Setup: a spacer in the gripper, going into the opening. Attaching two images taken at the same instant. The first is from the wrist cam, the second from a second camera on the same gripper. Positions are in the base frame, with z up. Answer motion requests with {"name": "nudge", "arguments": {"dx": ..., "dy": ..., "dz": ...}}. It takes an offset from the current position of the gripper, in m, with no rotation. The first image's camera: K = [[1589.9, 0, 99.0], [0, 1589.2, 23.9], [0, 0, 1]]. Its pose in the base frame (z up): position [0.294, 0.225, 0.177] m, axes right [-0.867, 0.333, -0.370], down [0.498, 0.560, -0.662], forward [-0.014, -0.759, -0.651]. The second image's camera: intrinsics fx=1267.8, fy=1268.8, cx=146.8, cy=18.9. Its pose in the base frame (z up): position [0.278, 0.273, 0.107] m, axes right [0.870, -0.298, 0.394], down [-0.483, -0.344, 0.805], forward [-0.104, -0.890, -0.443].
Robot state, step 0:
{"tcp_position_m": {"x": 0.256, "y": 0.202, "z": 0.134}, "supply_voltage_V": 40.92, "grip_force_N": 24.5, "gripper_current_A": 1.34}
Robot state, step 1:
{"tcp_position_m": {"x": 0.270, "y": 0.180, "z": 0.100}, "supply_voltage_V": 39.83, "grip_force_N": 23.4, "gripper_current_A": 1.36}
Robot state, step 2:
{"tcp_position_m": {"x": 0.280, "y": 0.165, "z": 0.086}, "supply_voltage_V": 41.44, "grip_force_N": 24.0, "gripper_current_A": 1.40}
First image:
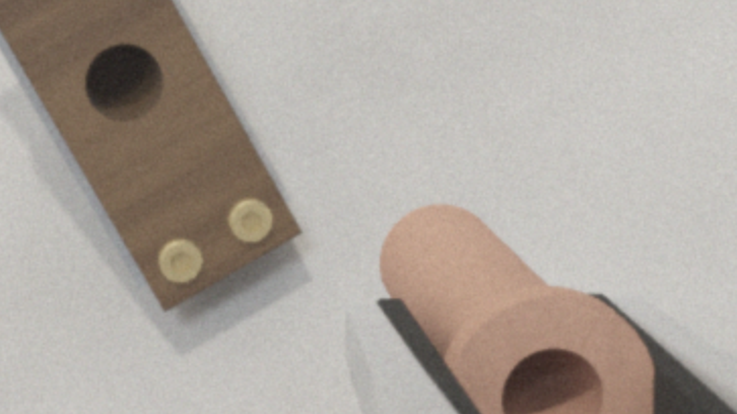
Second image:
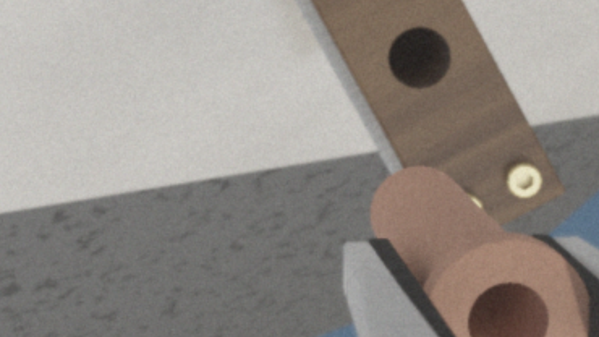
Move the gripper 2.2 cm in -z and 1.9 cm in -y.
{"name": "nudge", "arguments": {"dx": 0.000, "dy": -0.019, "dz": -0.022}}
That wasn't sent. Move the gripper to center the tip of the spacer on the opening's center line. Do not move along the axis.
{"name": "nudge", "arguments": {"dx": 0.013, "dy": -0.004, "dz": 0.006}}
